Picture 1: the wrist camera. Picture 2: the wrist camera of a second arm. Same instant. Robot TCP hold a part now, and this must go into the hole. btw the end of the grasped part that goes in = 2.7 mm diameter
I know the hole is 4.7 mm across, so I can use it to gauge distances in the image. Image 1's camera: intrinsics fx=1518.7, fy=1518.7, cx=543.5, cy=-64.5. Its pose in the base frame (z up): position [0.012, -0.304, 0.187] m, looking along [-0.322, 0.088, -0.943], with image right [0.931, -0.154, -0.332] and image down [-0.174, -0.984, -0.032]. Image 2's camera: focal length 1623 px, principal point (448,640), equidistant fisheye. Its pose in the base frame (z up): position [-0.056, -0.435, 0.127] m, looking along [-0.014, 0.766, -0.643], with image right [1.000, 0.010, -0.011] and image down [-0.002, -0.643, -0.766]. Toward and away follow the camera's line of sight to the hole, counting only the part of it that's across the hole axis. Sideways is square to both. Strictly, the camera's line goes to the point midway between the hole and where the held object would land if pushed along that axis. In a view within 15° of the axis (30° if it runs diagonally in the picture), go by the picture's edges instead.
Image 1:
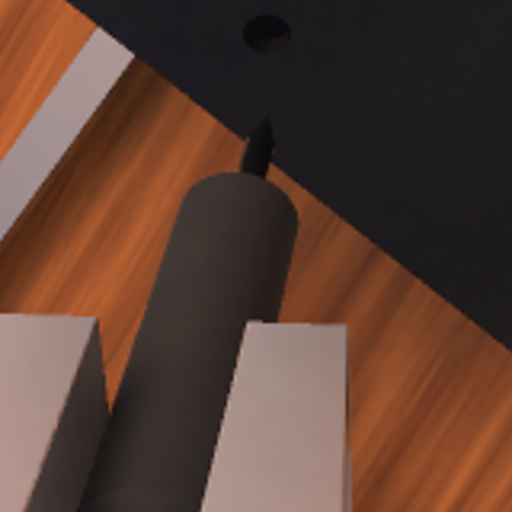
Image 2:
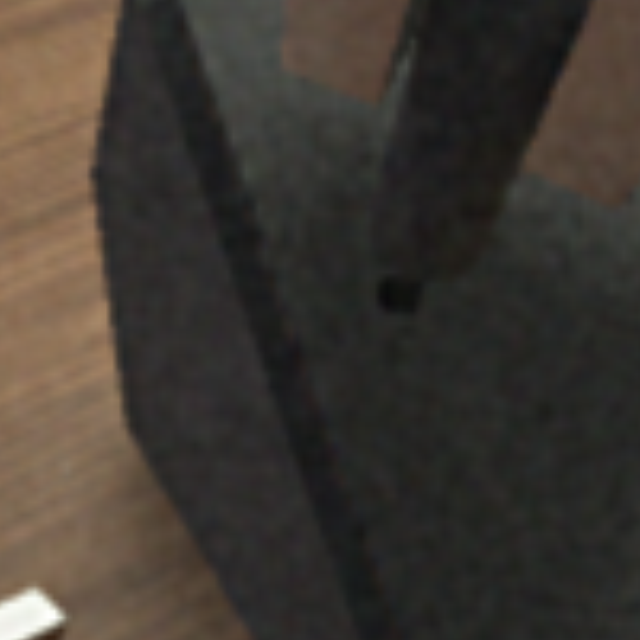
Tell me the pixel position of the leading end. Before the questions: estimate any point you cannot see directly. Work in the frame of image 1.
(267,118)

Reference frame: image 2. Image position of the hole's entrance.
(400,294)

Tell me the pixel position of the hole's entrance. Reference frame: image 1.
(267,34)

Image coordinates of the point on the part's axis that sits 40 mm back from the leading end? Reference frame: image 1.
(181,427)

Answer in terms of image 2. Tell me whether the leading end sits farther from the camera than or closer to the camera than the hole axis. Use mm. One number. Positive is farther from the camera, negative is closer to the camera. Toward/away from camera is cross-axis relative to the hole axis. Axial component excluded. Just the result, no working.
-5

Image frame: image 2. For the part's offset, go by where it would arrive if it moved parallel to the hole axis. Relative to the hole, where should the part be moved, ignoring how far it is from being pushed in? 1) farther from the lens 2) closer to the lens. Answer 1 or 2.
1

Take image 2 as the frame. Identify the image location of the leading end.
(396,315)

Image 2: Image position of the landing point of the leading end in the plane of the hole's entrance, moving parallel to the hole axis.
(379,341)

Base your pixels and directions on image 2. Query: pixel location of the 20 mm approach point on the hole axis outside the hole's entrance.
(458,202)

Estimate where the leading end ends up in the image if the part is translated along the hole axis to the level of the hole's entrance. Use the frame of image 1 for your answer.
(270,79)

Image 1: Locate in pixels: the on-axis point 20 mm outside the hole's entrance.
(256,160)

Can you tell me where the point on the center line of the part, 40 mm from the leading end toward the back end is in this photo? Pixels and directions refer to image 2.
(490,54)

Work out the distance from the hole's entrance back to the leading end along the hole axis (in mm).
6 mm

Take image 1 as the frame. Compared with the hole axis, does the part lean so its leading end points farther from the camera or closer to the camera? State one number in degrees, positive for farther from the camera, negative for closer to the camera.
1

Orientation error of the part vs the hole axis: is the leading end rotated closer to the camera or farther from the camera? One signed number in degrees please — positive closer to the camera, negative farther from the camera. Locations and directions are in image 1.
-1
